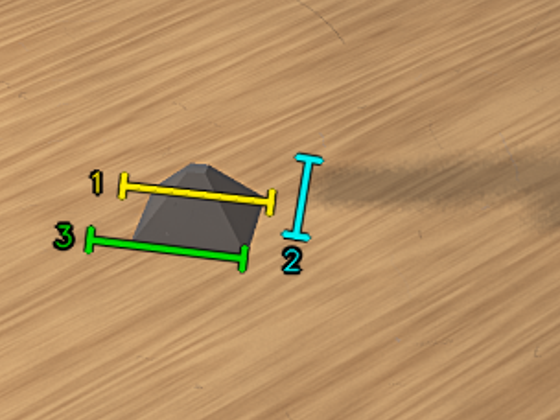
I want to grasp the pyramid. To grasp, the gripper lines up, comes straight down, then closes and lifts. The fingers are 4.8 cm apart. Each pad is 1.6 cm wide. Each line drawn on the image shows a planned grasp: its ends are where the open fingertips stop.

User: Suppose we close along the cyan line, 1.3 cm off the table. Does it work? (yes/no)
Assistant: no
